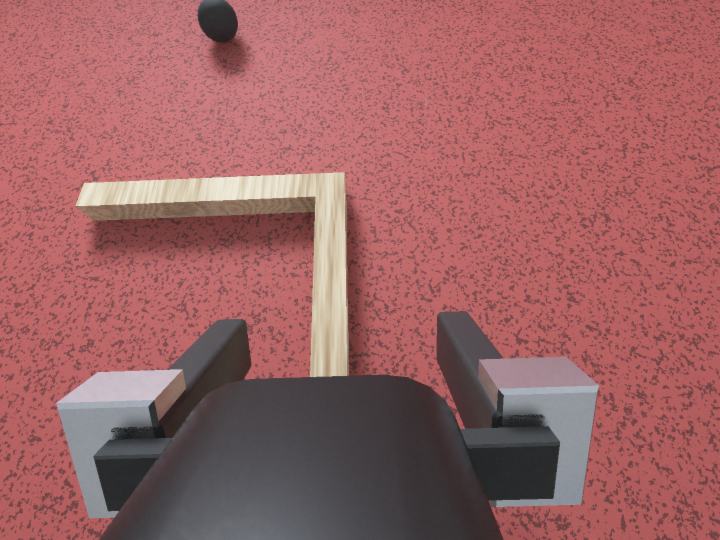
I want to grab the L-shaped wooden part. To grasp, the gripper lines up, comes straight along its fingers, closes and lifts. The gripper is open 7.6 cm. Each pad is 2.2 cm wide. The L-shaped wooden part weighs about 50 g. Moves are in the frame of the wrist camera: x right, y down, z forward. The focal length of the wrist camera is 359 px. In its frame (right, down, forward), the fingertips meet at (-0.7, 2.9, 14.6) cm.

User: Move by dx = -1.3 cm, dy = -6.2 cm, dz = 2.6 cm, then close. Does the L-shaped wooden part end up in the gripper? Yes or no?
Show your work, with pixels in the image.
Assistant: Open fingertips: (239, 203) and (397, 197)
Their height above the table: 4.7 cm
Way in: clear.
Between the pads: nothing. They close 3.1 cm short of it.
Answer: No
